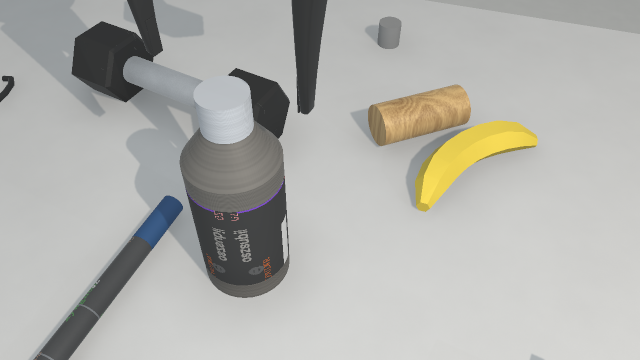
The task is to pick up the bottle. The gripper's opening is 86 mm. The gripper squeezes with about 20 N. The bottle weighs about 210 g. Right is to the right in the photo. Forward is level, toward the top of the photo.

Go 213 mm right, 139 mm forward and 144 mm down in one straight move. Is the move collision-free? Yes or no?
No
